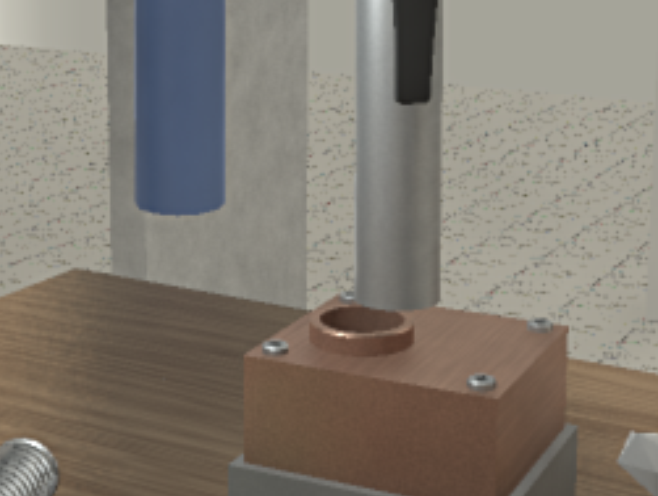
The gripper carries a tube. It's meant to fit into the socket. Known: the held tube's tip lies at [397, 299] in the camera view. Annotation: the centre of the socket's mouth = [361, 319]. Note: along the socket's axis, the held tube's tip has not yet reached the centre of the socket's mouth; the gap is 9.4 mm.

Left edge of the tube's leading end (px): [354, 298]
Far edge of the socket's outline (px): [362, 305]
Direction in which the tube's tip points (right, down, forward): [0.00, 0.99, 0.13]
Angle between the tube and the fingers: 0.0°
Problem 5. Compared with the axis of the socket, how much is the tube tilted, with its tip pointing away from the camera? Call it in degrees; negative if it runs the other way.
-2.1
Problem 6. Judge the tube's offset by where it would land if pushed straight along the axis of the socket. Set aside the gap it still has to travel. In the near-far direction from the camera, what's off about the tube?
It's too near the camera.
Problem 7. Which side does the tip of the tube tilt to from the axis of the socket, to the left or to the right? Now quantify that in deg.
Right, 0.5°
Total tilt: 2.2°
